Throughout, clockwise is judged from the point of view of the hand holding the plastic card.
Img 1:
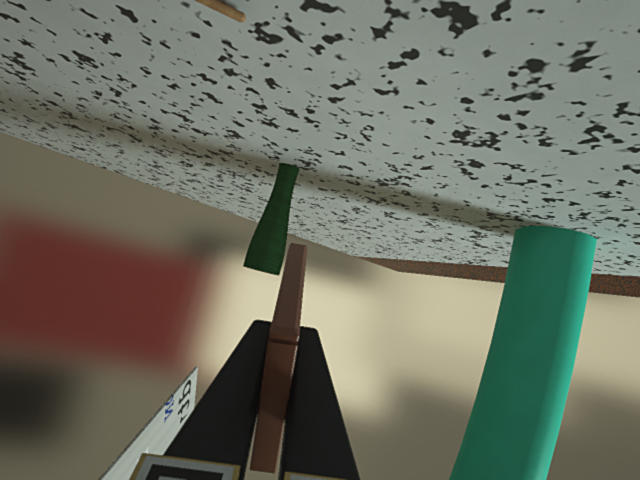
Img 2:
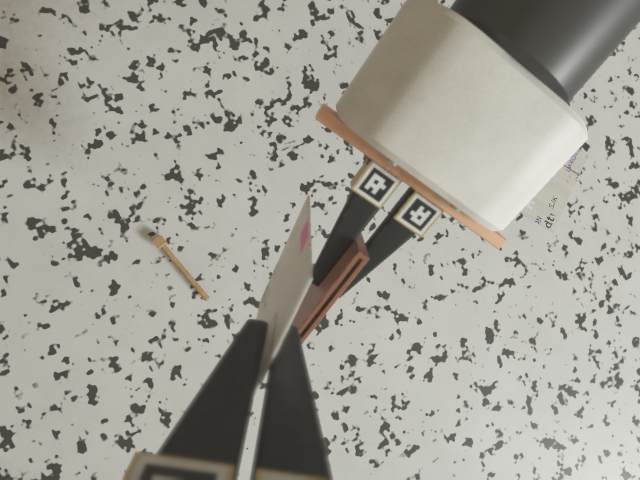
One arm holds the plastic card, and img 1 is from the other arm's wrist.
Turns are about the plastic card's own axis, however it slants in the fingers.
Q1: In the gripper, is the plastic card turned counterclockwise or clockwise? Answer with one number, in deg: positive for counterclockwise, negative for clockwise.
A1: -13.0
